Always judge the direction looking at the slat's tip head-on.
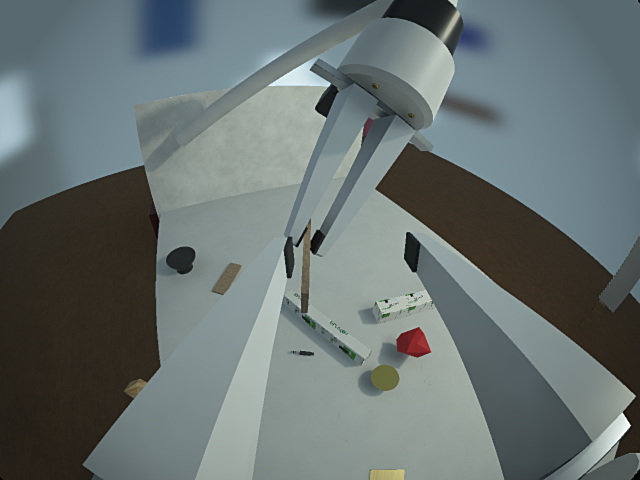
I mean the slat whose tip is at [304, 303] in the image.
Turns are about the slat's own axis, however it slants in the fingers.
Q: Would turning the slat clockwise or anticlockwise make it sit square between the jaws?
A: Clockwise
